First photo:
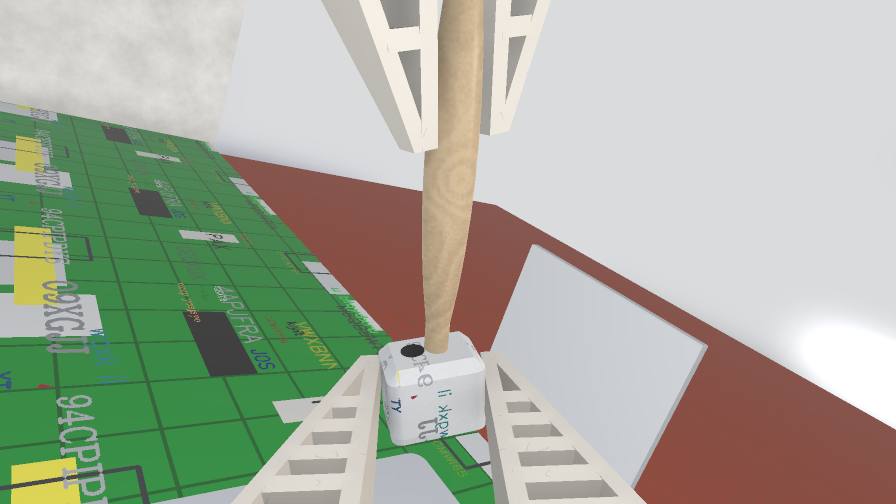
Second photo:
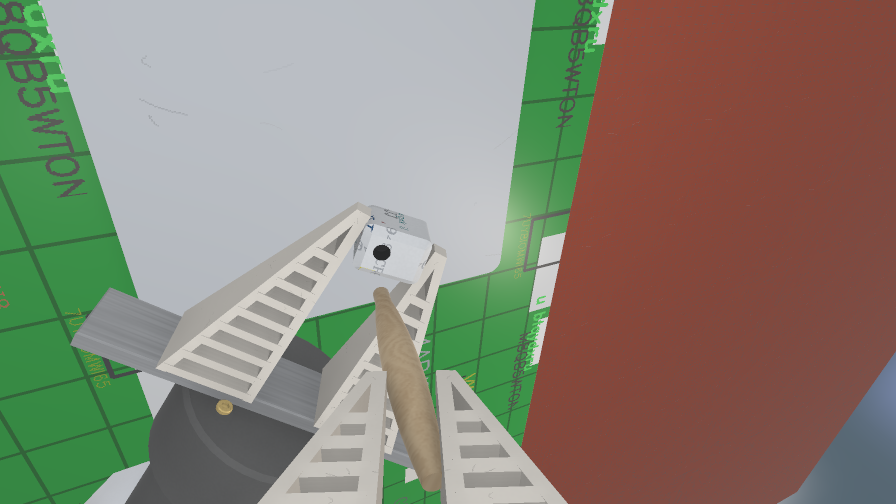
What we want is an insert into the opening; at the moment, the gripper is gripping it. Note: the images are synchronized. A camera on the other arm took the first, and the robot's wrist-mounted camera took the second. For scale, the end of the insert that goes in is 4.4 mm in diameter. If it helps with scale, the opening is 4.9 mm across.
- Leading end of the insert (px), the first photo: (435, 348)
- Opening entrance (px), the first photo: (412, 350)
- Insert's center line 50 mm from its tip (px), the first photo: (458, 60)
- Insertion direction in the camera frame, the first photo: [0.03, 0.93, 0.38]
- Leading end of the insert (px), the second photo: (380, 293)
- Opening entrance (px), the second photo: (381, 252)
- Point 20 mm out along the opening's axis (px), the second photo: (382, 289)
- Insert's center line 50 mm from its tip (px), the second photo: (417, 422)
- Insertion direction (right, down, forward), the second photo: [-0.12, -0.45, 0.89]
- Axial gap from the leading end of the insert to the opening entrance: 5.6 mm
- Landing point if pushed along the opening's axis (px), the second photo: (380, 283)
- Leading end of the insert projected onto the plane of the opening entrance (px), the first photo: (437, 373)

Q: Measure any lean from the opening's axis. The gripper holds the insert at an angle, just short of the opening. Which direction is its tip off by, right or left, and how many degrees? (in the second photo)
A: Left, 8 degrees

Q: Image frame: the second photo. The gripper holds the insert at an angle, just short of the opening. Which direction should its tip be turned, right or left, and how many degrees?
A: Right, 8 degrees

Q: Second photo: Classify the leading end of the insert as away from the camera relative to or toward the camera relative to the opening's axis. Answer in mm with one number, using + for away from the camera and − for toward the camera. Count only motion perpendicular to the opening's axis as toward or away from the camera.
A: 9.7

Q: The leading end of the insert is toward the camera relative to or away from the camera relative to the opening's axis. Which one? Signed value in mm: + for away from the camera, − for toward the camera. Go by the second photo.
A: 9.7

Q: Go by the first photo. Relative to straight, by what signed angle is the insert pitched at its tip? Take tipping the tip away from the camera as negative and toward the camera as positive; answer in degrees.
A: +4°
